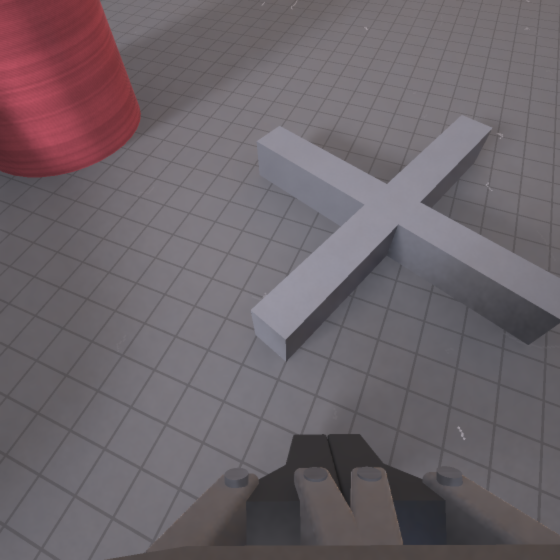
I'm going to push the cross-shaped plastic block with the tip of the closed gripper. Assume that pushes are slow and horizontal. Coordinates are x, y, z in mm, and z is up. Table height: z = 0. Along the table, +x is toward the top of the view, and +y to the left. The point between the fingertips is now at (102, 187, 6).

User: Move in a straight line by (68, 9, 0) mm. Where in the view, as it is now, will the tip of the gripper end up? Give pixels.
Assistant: (290, 256)

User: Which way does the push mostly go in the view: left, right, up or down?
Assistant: up

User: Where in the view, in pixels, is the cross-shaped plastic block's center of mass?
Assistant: (386, 220)

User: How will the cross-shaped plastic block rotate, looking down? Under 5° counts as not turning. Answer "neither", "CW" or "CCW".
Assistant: CW

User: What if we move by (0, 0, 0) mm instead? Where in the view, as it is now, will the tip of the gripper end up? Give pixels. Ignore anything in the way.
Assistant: (327, 464)
